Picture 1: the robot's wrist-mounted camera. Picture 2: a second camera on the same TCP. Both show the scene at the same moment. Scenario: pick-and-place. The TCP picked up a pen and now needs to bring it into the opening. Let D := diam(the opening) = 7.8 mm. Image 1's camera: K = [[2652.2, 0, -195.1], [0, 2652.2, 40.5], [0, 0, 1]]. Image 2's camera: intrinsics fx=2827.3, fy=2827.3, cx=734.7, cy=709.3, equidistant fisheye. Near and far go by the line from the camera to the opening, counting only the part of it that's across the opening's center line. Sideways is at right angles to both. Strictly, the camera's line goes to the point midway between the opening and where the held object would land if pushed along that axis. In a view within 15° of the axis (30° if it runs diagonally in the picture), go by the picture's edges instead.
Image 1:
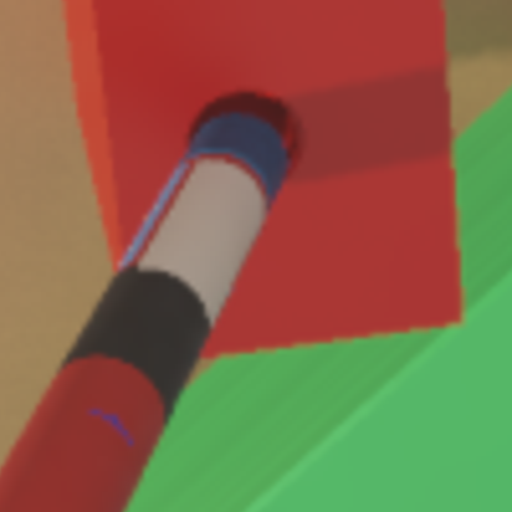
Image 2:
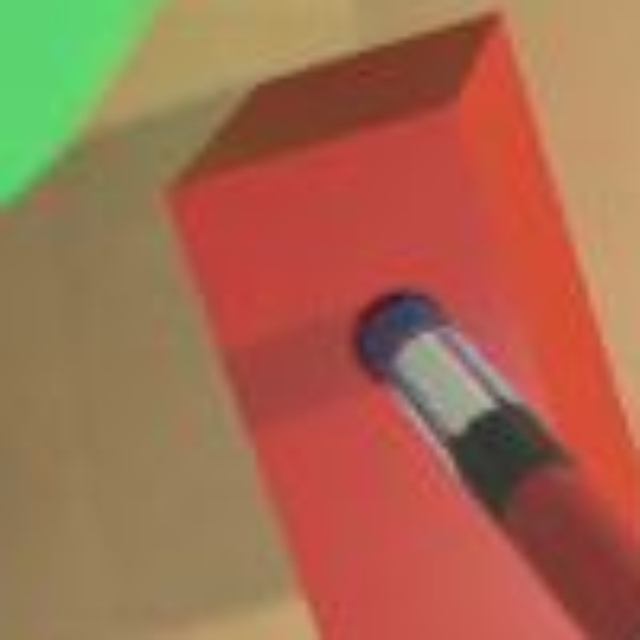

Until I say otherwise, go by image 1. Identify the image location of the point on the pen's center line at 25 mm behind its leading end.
(171, 286)
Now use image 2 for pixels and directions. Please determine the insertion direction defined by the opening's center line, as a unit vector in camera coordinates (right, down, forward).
[0.00, -0.40, 0.92]
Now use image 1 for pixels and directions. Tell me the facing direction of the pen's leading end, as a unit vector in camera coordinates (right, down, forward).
[0.33, -0.30, 0.89]
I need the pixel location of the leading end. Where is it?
(241, 155)
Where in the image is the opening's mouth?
(245, 143)
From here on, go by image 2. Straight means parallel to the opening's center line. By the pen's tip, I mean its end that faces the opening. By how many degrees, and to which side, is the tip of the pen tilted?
18° to the left
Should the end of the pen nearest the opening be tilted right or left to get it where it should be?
right
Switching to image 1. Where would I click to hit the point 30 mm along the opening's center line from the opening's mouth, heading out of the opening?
(318, 342)
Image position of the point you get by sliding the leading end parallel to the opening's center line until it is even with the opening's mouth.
(239, 149)
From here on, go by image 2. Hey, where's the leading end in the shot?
(404, 337)
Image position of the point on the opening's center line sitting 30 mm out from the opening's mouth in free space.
(356, 453)
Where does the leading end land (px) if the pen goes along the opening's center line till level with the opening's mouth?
(406, 334)
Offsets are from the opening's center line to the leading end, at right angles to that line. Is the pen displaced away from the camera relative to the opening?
No
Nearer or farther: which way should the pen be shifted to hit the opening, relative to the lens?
Farther
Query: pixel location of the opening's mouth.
(402, 340)
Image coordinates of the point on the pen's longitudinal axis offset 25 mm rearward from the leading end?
(482, 429)
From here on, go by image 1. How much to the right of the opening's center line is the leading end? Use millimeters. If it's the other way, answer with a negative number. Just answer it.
-1
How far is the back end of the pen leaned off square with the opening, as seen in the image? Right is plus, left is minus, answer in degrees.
-17°
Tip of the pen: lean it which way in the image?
Left
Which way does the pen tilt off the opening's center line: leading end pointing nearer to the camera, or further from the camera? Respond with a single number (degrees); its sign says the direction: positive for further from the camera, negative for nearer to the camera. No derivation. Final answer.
+11
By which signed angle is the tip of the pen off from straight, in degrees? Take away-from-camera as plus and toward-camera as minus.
+11°
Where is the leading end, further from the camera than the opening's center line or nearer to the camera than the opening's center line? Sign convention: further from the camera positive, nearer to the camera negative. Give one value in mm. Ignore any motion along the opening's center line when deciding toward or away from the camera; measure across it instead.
0
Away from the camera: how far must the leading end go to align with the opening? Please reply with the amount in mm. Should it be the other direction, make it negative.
0
